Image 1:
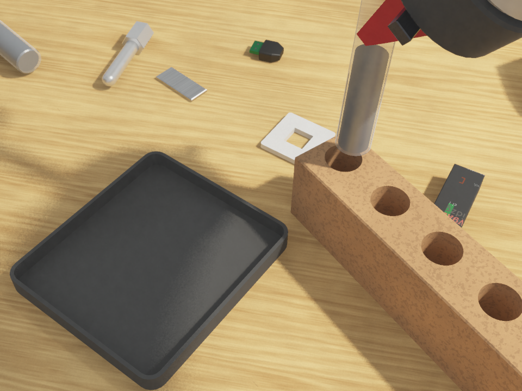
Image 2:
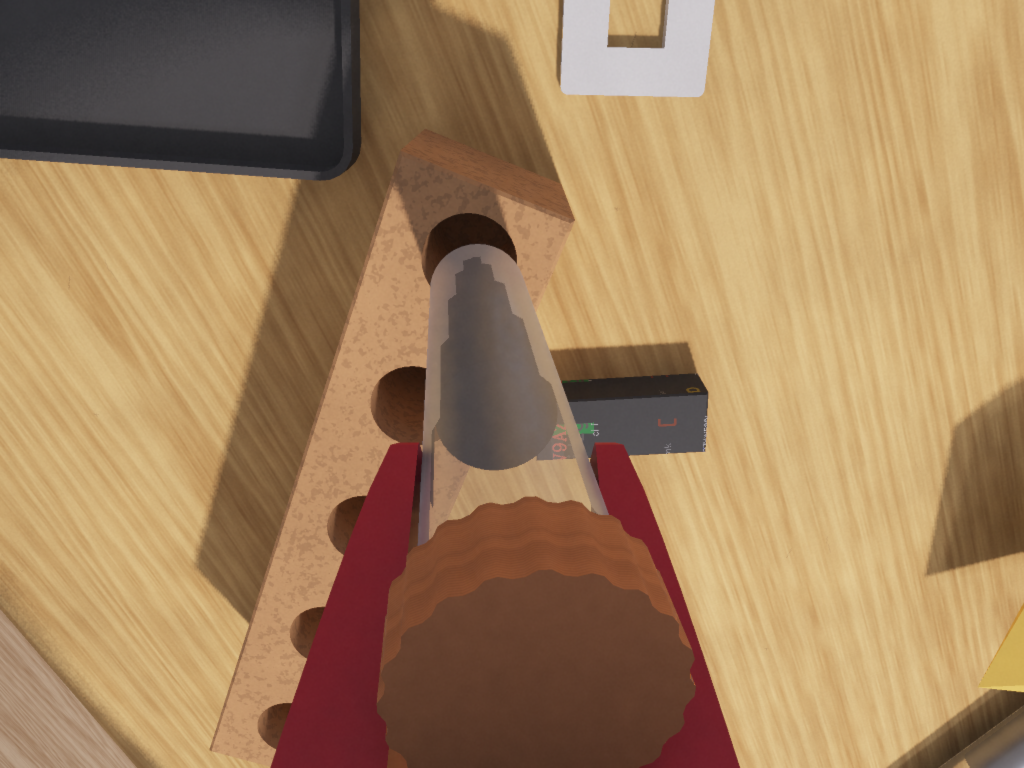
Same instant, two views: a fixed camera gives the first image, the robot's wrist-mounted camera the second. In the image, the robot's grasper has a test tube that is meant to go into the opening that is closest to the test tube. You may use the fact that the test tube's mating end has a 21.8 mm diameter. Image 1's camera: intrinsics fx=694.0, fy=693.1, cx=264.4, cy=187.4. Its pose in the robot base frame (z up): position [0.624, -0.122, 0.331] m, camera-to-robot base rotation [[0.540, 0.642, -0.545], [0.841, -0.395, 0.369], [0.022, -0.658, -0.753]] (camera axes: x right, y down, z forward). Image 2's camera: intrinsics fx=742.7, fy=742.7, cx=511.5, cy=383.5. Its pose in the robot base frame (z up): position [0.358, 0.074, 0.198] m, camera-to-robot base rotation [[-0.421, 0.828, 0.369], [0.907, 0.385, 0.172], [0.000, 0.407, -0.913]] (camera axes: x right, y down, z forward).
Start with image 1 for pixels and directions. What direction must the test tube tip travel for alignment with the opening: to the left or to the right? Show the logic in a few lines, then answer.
Tip at [352, 145], opening at [343, 158]
Gap along the axis ≈ 11.4 mm
Pushed straight in, it lands at [350, 158]
Its miss has a component of 7.0 px to the right
Scale that way ≈ 1.63 px/mm
Offset = 7.0 / 1.63 = 4.3 mm
Answer: left
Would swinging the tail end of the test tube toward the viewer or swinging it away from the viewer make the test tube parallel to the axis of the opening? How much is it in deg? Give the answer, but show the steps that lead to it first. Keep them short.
If it were straight, the test tube would be seen about 45° from end-on
It's seen about 50° from end-on
Its tail end leans 50 - 45 = 5° away from the viewer, so its tip points toward the viewer
Answer: toward, 5°
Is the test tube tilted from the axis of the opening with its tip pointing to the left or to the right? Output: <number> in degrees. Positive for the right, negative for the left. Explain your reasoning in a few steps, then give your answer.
Tip at [352, 145]
50 mm back along its center line: [366, 77]
If it were straight, that would be at [363, 81]
The difference has a component of 2.9 px to the right
At about 1.82 px/mm, that's 2.9 / 1.82 = 1.6 mm
Its tail end leans asin(1.6 / 50) = 2° that way, so its tip points to the left
Answer: -2
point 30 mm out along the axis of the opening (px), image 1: [349, 122]
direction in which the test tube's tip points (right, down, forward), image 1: [-0.07, 0.71, 0.70]
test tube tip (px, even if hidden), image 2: [477, 289]
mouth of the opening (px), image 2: [469, 261]
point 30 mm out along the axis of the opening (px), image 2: [461, 298]
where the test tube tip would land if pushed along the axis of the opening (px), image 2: [479, 276]
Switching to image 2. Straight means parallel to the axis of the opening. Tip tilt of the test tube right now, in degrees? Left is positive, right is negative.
+5°
